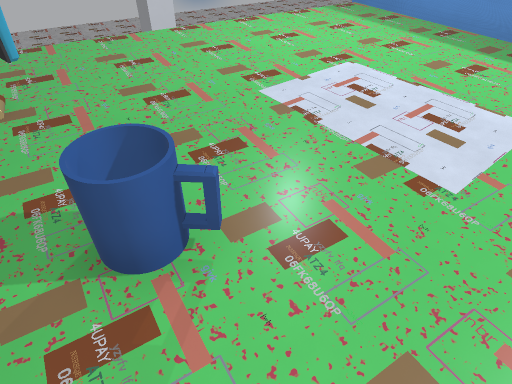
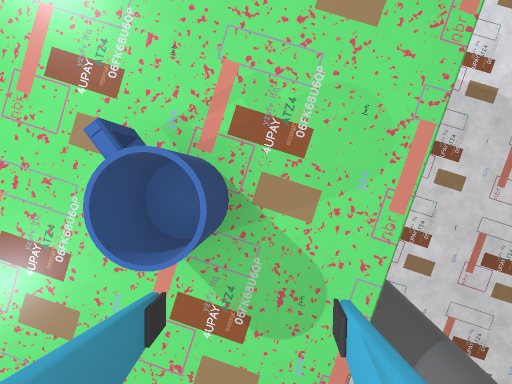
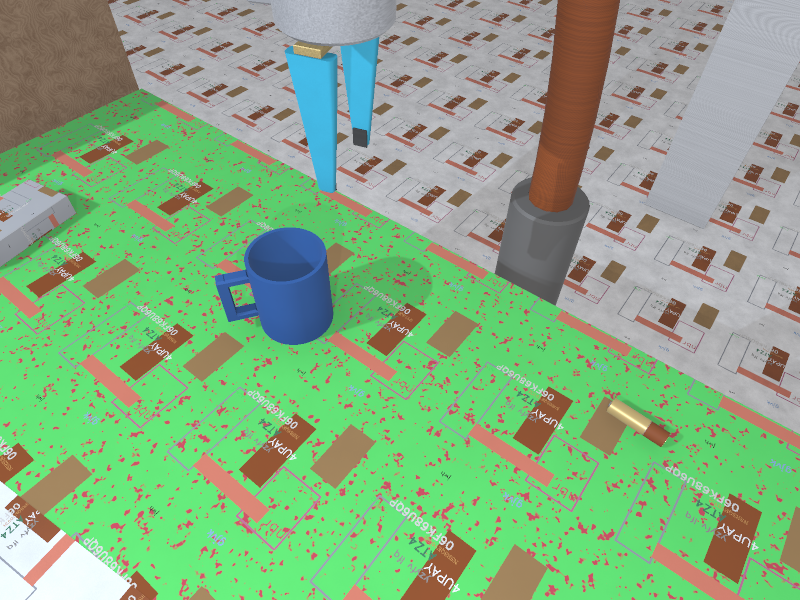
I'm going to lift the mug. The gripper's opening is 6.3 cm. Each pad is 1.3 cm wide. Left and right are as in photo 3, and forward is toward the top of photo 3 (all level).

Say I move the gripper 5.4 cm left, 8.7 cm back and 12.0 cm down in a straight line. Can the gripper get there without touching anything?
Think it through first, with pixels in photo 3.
Path of the gripper's tip: [345, 166] to [287, 333]
Height above the table: 14.2 cm to 2.2 cm
After 7.6 cm, a finger hits the mug at [303, 276].
Answer: No.
